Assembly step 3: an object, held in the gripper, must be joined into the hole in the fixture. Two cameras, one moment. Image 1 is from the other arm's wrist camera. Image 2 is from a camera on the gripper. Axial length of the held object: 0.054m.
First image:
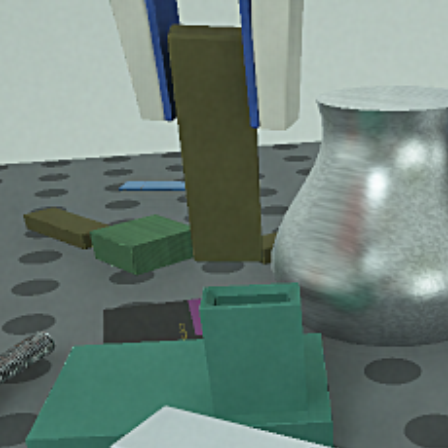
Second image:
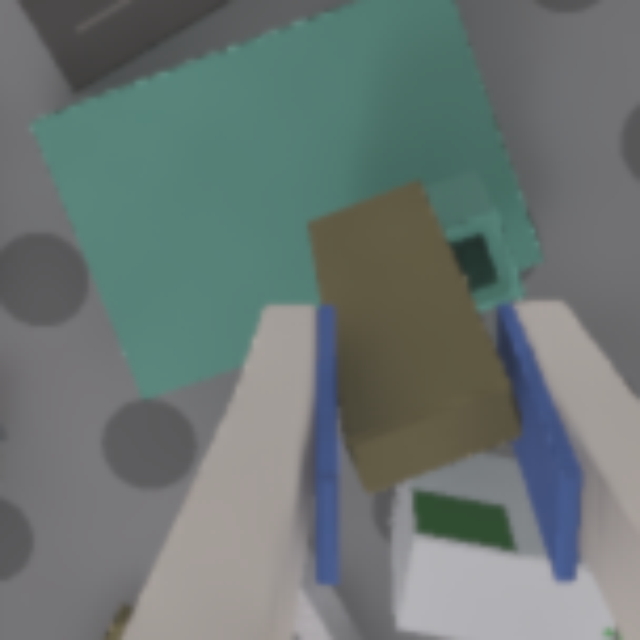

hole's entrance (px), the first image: (250, 294)
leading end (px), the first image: (228, 255)
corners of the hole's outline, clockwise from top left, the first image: (214, 290), (288, 286), (288, 299), (211, 303)
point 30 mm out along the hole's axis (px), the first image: (238, 171)
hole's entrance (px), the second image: (434, 280)
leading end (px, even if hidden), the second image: (370, 220)
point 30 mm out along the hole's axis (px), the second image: (450, 351)
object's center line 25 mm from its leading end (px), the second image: (395, 302)
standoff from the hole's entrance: 5.8 mm
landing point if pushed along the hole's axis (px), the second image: (370, 210)
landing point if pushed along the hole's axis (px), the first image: (231, 276)
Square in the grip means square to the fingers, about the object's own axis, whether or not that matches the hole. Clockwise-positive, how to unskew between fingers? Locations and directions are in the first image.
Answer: +20.0°
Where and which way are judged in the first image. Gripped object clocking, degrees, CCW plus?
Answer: +20.0°
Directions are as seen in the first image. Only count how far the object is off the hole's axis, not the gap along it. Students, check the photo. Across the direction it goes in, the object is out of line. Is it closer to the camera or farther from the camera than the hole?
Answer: Farther
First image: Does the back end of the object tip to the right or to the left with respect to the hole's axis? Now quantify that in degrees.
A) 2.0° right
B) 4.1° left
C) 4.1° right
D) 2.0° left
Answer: A
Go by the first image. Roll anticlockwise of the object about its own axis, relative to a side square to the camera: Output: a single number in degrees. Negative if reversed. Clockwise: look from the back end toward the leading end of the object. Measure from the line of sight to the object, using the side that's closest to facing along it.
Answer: -3.5
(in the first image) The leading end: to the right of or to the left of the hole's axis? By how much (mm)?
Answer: left, 4.6 mm
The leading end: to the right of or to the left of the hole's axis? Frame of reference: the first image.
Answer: left
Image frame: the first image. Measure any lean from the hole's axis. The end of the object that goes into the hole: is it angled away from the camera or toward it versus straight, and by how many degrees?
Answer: Away from the camera, 12.2°
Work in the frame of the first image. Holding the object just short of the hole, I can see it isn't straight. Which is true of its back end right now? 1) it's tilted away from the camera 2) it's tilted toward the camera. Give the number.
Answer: 2
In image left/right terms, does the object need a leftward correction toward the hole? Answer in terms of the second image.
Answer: No
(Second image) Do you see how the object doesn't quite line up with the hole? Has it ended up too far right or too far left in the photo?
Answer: It's ended up too far left.
